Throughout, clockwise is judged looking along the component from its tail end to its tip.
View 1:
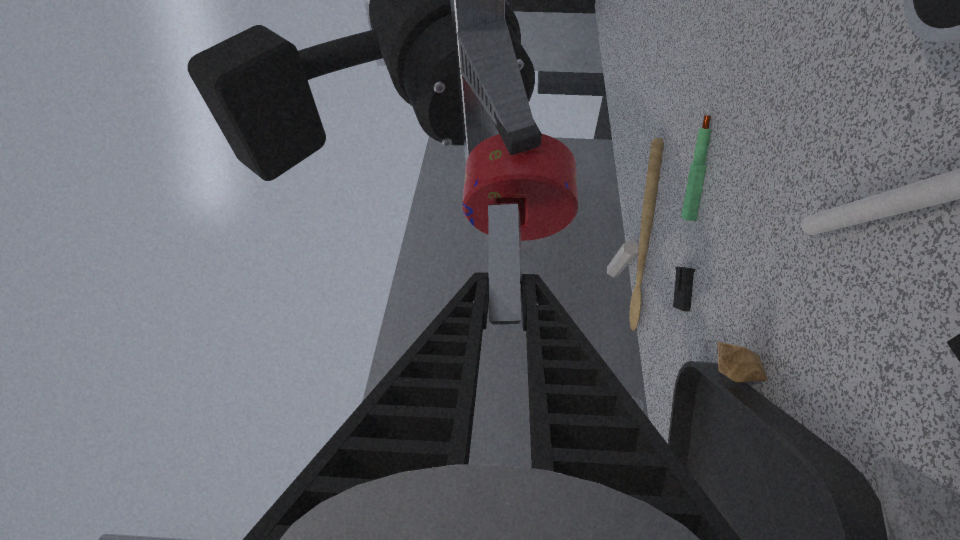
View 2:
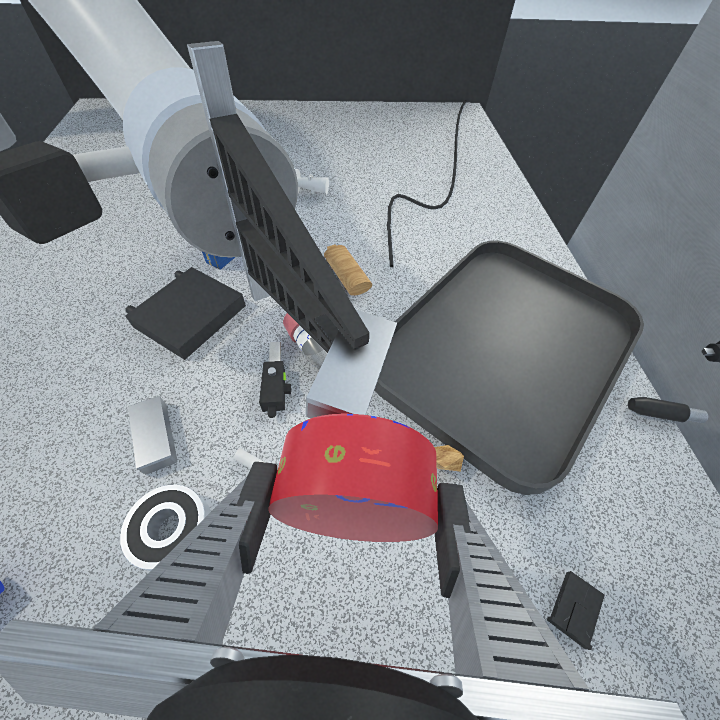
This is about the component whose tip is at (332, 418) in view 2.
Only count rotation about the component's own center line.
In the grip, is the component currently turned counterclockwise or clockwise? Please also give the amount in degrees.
Counterclockwise, 5.0 deg

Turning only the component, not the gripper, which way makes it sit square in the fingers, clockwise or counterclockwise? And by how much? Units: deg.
Clockwise, 5.0 deg
